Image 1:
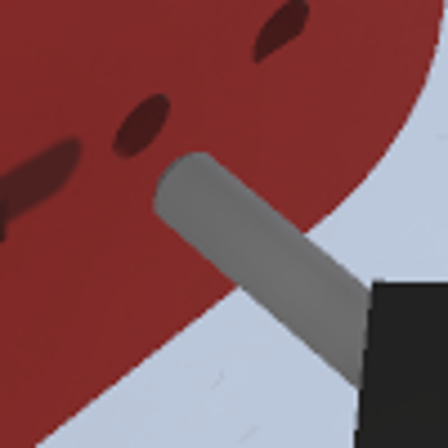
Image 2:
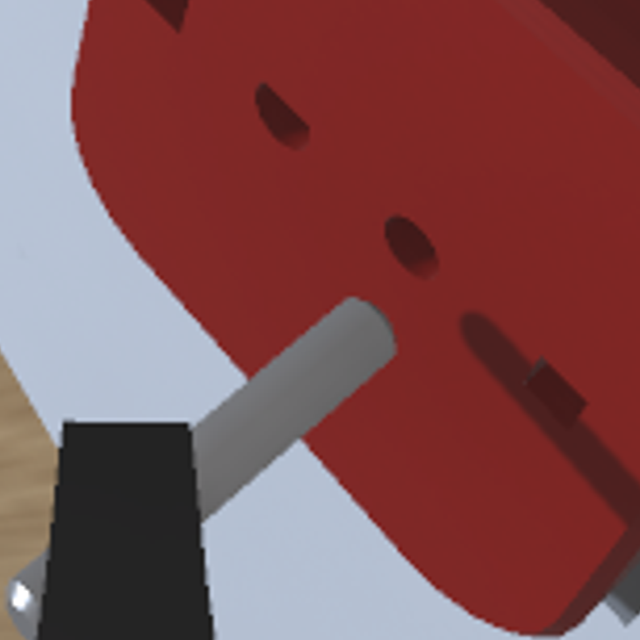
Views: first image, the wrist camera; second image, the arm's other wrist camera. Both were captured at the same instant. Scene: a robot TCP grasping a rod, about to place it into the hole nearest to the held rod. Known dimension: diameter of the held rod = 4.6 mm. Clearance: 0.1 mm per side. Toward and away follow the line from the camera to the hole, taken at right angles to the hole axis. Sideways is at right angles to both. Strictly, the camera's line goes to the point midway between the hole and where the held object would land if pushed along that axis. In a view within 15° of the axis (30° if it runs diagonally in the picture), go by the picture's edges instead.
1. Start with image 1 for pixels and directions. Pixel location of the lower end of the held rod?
[174, 177]

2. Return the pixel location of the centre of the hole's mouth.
[141, 126]

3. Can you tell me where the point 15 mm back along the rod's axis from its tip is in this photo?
[351, 328]

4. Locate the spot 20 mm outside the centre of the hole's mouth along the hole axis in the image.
[370, 328]

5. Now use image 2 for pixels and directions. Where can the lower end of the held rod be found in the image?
[376, 322]

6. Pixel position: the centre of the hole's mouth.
[411, 247]

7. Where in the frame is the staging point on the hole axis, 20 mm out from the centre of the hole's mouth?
[193, 423]

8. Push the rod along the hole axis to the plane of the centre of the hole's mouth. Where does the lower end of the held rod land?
[428, 279]

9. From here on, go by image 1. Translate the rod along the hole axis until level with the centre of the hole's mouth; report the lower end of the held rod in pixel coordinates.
[119, 128]

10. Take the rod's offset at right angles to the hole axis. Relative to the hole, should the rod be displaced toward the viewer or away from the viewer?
Away from the viewer

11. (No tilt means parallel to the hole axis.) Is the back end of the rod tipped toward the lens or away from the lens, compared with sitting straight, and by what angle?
Toward the lens, 2.2°

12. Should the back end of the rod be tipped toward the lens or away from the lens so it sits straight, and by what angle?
Away from the lens, 2.2°

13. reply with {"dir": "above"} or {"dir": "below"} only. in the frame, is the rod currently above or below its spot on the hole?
{"dir": "below"}

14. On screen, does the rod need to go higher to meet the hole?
Yes

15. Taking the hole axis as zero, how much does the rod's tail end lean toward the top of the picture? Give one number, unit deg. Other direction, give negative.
1.0

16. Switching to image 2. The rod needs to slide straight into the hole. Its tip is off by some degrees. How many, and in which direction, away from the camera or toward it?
2.3 degrees, toward the camera.

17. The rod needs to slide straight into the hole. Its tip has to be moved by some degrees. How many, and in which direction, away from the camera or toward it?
2.3 degrees, away from the camera.
